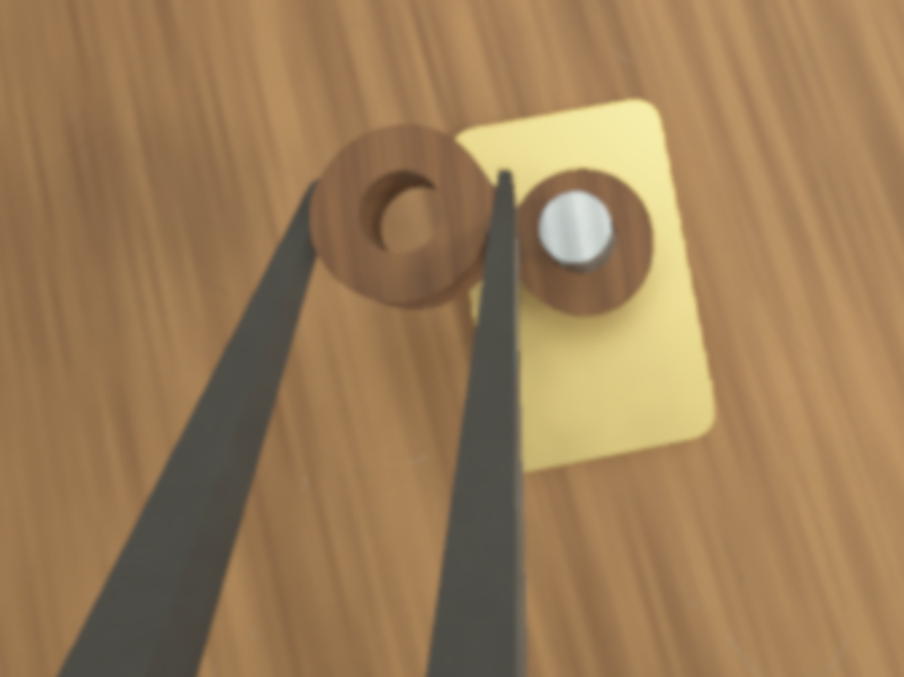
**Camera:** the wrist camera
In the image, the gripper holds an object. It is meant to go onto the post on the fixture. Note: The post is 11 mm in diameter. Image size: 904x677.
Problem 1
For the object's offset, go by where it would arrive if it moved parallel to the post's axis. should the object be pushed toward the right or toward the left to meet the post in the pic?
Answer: toward the right
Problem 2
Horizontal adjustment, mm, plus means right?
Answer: 23 mm
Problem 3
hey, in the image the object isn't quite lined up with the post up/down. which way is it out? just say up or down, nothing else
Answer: down
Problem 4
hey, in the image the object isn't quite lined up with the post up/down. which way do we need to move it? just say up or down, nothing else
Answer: up
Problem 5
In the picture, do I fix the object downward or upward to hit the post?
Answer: Fix it upward in the picture.
